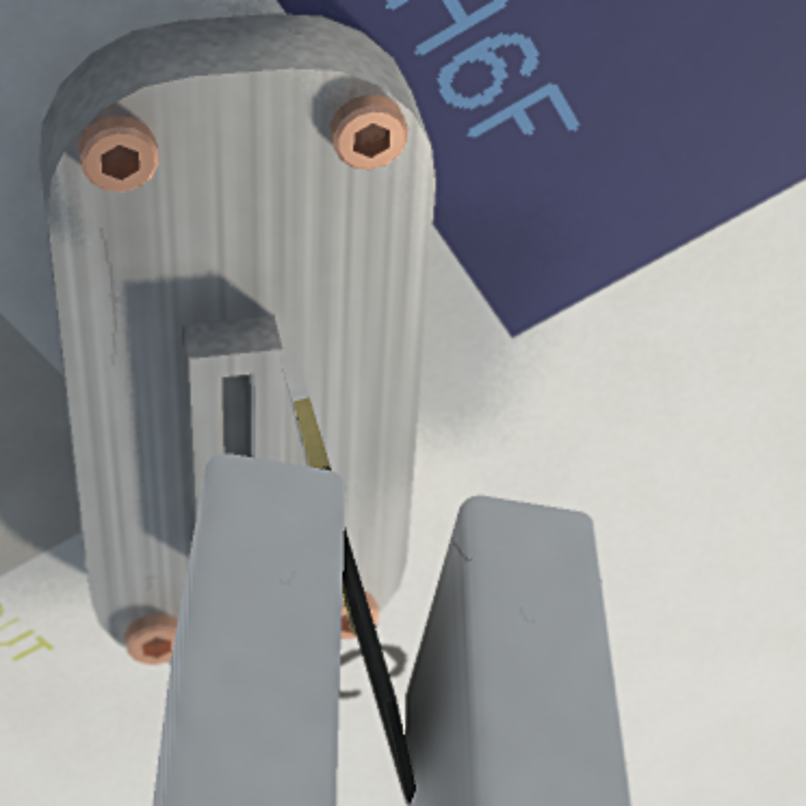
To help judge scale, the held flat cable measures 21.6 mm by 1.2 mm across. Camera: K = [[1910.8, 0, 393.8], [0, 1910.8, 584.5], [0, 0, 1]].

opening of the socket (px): [239, 479]
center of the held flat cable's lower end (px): [310, 448]
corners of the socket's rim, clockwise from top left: [222, 379], [251, 376], [254, 568], [227, 571]
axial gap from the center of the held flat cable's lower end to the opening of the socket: 12.6 mm
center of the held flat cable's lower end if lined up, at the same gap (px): [263, 591]
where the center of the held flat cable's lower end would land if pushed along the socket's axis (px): [281, 335]
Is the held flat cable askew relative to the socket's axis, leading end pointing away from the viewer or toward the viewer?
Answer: toward
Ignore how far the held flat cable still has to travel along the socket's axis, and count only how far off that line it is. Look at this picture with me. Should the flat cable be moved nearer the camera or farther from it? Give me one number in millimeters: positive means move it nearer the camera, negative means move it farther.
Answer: -14.6 mm
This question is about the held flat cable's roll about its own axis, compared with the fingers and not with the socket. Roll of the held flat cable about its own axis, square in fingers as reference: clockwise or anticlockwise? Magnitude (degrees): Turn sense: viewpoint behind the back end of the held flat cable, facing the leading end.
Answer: anticlockwise, 18°
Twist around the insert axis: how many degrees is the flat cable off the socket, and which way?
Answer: 10°, counterclockwise
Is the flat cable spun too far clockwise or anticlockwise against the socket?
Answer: anticlockwise
